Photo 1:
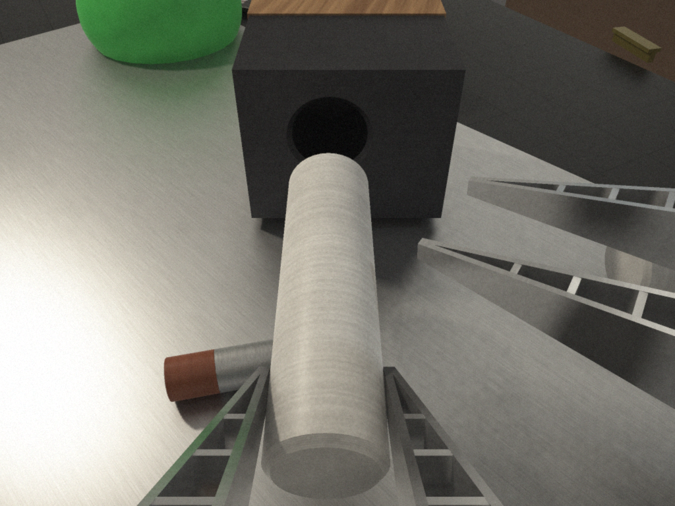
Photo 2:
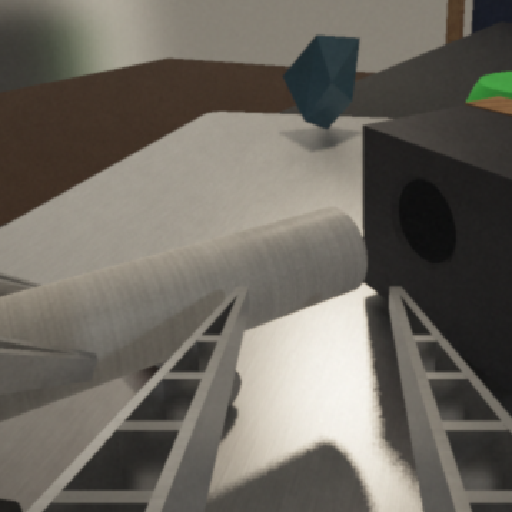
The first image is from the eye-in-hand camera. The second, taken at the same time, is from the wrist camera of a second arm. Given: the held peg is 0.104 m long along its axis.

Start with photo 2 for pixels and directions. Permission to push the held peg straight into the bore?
Yes. It's lined up and straight, so push it straight in.
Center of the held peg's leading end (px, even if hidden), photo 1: [328, 183]
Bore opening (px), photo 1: [329, 136]
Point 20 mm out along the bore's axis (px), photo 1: [329, 165]
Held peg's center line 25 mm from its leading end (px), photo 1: [328, 230]
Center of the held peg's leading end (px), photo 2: [345, 246]
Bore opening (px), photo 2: [421, 223]
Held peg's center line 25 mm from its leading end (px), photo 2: [275, 269]
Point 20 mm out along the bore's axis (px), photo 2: [374, 237]
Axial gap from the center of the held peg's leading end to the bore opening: 31.2 mm
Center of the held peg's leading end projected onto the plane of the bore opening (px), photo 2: [421, 222]
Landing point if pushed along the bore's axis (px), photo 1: [329, 136]
